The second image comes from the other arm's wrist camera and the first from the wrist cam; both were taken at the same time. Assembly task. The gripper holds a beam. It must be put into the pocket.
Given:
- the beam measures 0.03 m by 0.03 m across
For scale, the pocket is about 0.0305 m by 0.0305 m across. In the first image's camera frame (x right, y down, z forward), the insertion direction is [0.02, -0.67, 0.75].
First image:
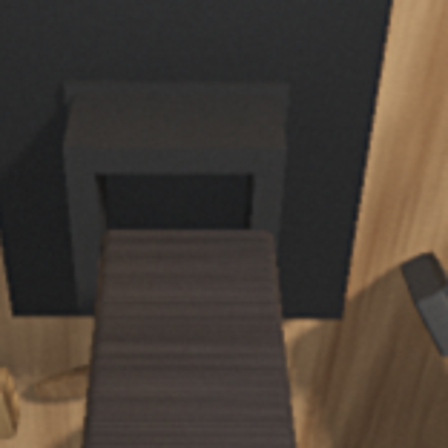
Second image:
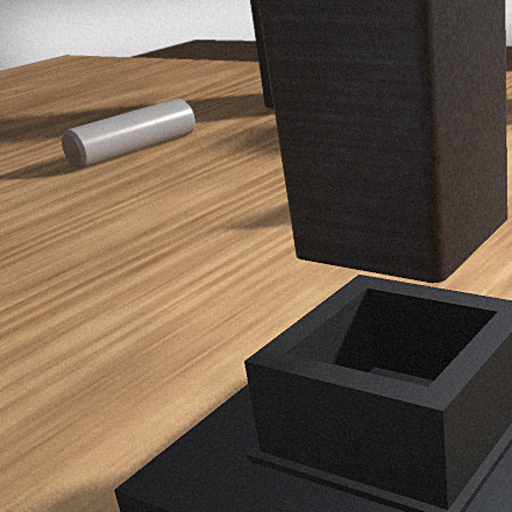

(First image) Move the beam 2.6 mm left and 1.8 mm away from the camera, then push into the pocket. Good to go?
Not yet. Tilt the beam's back end 2° towards the camera, pivoting on its tip. Then make that move, and slide it straight in.

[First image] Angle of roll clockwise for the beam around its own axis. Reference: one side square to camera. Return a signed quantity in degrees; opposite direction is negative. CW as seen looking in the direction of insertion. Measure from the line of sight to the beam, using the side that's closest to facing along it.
1
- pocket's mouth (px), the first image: (174, 238)
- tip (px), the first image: (187, 294)
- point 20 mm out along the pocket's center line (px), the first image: (172, 302)
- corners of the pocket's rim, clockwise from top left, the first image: (94, 173), (254, 174), (246, 297), (103, 295)
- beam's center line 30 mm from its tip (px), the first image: (187, 419)
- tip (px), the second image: (403, 236)
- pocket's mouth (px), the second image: (394, 331)
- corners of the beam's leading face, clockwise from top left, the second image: (291, 257), (374, 197), (511, 215), (440, 284)
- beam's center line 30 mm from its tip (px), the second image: (391, 71)
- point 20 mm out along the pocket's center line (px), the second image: (386, 236)
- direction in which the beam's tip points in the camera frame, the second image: [0.09, 0.86, 0.50]
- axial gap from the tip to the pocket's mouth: 19.7 mm
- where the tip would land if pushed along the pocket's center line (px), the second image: (410, 330)
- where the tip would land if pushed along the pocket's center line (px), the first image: (187, 231)

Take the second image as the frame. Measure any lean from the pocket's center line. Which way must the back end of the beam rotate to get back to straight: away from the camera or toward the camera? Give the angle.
Away from the camera, 2°

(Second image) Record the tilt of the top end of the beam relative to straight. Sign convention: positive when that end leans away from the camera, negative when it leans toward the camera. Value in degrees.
-2°

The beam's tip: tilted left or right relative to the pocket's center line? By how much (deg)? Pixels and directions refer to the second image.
right, 1°
